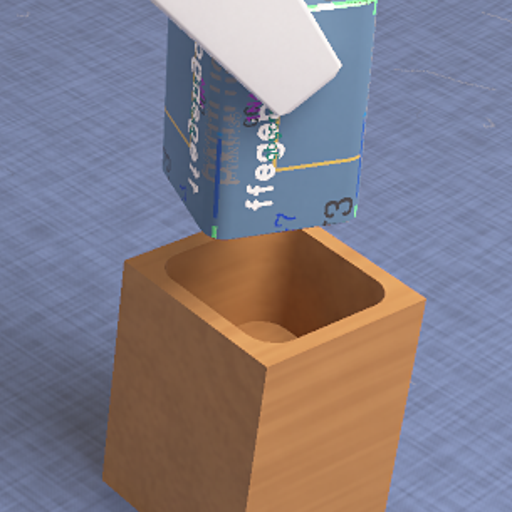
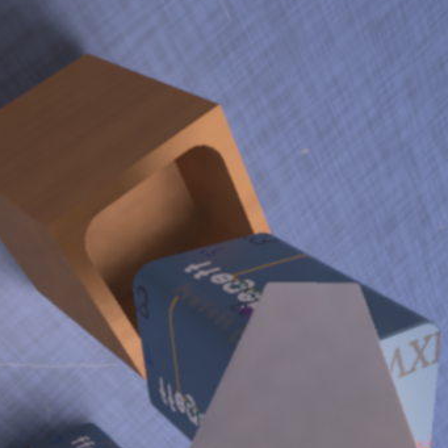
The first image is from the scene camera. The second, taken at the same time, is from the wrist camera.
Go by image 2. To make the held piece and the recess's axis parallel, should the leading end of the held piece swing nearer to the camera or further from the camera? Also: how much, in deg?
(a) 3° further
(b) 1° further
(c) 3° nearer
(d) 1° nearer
c

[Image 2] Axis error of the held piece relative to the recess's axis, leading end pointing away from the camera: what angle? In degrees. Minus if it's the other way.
3

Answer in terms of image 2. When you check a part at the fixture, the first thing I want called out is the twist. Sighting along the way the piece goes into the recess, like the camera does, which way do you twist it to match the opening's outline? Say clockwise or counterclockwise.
counterclockwise

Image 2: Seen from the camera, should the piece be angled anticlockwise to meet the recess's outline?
Yes

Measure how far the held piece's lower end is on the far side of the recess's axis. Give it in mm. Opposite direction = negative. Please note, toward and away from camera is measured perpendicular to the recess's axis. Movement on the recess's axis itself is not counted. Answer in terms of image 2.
-3.4

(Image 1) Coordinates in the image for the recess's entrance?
(274, 279)

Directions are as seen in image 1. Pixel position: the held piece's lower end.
(258, 190)

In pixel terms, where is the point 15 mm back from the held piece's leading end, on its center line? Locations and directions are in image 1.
(262, 128)

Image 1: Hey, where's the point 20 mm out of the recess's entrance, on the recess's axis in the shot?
(285, 202)

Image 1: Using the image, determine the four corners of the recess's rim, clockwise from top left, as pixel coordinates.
(151, 263), (280, 214), (398, 295), (268, 350)

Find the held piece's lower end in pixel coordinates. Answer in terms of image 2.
(213, 322)

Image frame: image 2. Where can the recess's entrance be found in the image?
(180, 250)

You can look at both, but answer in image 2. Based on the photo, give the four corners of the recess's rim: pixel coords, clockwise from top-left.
(72, 231), (212, 132), (268, 265), (151, 358)

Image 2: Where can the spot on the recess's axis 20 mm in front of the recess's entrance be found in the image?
(229, 280)

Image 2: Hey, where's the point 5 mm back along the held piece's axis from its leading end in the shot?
(226, 331)

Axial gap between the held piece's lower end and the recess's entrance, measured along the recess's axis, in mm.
26.7 mm

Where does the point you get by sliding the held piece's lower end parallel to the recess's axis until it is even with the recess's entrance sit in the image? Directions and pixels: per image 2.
(149, 278)

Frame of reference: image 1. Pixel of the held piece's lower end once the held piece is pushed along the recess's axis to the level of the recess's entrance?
(243, 295)
